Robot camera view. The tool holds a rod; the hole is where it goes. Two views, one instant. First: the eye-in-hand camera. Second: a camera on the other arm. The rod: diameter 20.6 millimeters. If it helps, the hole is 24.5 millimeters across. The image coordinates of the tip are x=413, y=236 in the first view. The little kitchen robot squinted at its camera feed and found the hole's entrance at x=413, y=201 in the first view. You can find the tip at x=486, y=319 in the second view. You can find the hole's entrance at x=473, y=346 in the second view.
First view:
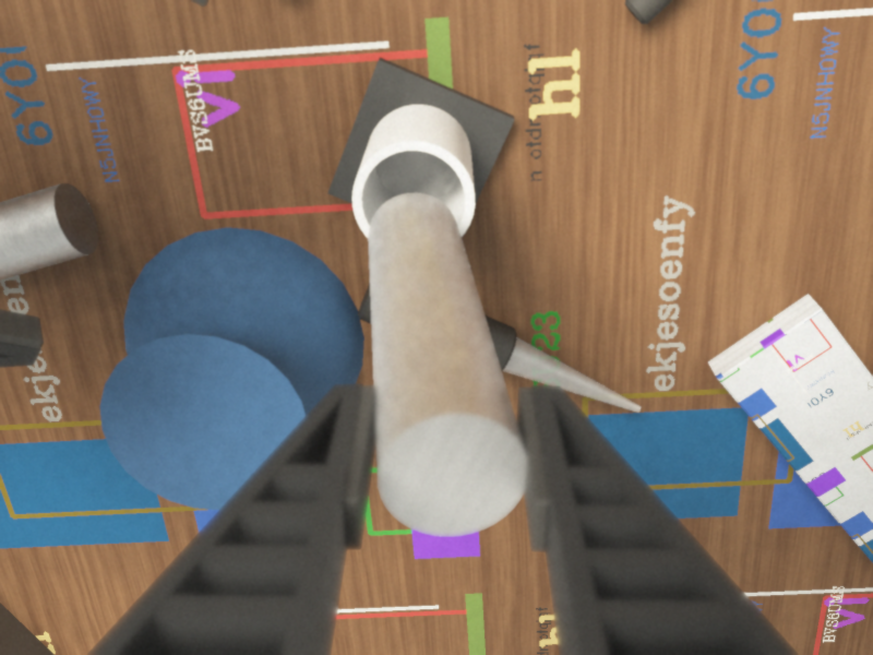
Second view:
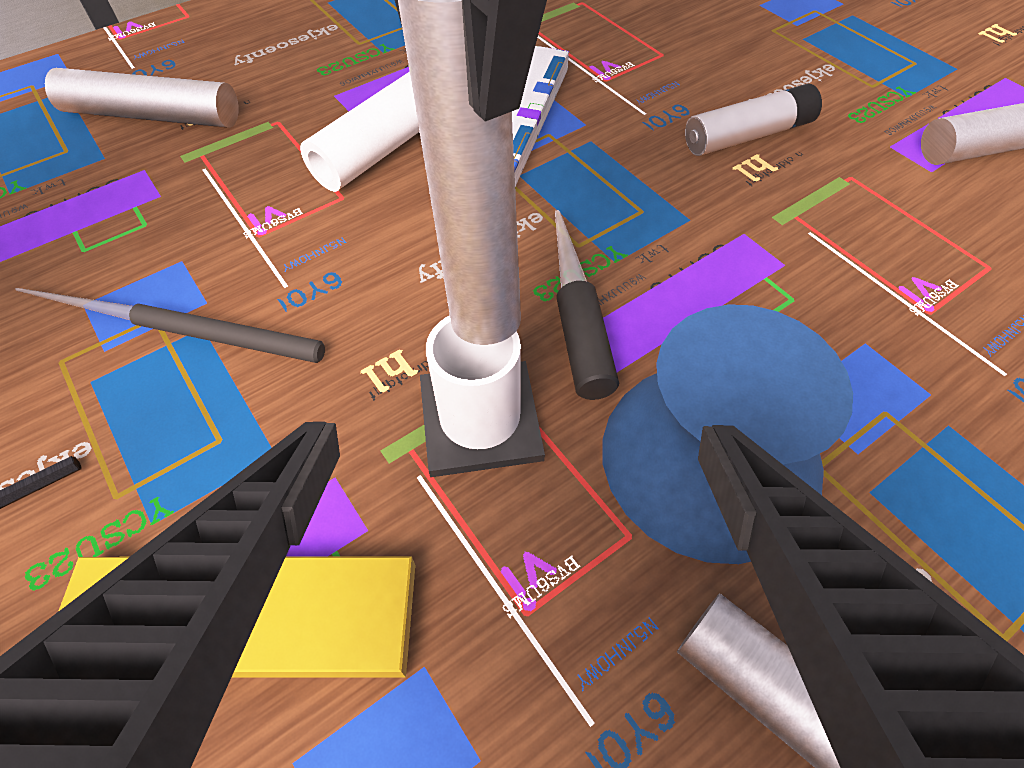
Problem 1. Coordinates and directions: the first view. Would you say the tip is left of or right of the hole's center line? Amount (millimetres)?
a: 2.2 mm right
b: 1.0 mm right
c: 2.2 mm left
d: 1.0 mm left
b
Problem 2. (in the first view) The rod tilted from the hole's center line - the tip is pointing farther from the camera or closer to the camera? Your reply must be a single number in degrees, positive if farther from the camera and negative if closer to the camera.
-0.6
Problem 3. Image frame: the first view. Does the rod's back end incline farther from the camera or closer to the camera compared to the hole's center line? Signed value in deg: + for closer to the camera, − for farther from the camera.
-0.6
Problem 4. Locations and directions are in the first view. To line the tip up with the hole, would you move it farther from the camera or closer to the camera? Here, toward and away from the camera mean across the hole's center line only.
Closer
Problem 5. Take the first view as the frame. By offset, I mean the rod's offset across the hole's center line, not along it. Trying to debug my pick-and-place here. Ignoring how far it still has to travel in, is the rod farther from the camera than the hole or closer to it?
Farther
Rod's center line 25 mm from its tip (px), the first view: x=421, y=281
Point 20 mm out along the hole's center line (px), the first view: x=409, y=230
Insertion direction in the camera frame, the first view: [0.01, -0.45, 0.89]
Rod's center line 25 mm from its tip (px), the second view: x=479, y=251
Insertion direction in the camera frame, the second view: [0.01, 0.55, 0.83]
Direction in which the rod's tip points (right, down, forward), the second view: [0.04, 0.63, 0.78]
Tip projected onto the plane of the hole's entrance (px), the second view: x=487, y=338
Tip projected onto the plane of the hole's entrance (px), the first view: x=415, y=222
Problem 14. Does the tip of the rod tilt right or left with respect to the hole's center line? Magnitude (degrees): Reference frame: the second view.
1.4° right
